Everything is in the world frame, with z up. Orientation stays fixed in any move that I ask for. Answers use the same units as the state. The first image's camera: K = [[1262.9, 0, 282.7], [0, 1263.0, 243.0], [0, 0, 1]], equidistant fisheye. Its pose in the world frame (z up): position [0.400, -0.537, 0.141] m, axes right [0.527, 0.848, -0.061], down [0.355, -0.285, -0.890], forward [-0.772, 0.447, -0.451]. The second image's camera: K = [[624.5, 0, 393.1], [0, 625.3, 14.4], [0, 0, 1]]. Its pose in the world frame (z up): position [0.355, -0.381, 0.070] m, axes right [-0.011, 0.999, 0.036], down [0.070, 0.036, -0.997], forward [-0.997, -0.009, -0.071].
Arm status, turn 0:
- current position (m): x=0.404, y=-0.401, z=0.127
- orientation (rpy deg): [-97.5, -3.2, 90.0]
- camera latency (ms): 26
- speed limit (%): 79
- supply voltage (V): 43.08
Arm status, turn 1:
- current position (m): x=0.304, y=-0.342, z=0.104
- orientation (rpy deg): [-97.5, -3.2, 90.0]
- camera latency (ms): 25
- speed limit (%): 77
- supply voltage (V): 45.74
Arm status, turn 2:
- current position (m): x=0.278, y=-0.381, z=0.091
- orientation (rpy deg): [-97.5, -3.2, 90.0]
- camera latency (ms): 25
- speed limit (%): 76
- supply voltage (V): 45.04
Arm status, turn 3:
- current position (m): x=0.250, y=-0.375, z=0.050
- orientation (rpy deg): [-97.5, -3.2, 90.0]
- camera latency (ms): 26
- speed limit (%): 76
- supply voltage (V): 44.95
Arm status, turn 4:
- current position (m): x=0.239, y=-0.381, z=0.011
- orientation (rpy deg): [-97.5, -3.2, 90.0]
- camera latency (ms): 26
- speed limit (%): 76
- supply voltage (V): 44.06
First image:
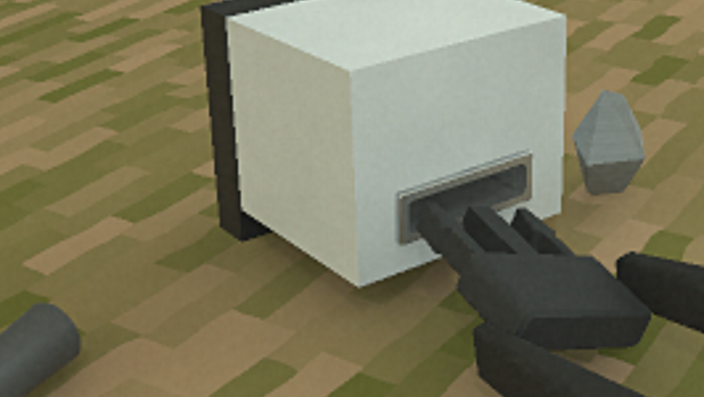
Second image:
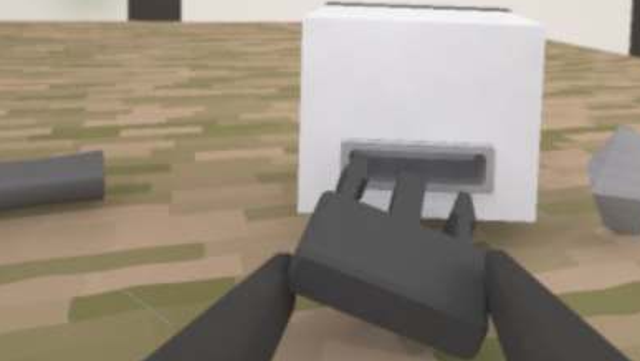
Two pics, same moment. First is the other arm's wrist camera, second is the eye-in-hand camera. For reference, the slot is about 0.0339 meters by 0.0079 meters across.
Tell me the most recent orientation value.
[-97.5, -3.2, 90.0]
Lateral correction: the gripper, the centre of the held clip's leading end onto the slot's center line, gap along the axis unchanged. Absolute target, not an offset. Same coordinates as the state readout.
x=0.239, y=-0.379, z=0.014
